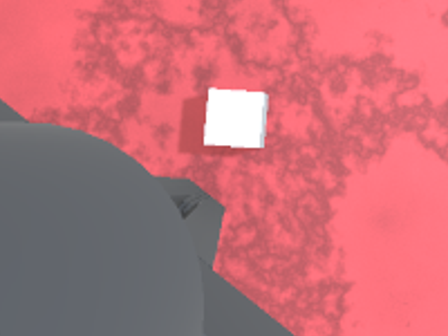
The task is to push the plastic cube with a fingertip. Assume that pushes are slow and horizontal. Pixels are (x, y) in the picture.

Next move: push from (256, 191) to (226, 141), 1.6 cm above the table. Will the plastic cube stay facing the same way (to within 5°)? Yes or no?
No

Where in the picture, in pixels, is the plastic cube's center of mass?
(237, 118)

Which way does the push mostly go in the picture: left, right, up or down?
up
